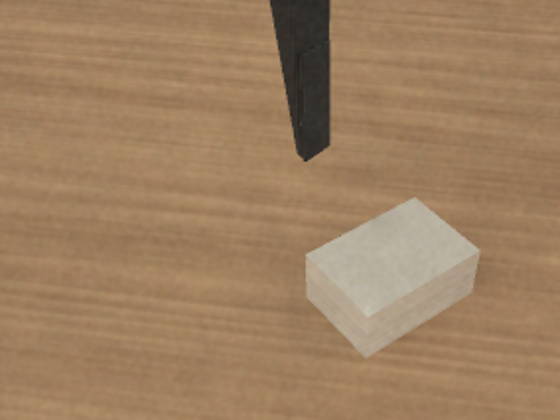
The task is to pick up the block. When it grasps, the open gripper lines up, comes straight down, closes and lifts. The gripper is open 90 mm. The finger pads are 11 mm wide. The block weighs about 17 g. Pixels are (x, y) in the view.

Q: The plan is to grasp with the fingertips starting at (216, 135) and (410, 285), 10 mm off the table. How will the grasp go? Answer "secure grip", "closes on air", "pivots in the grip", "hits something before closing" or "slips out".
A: hits something before closing
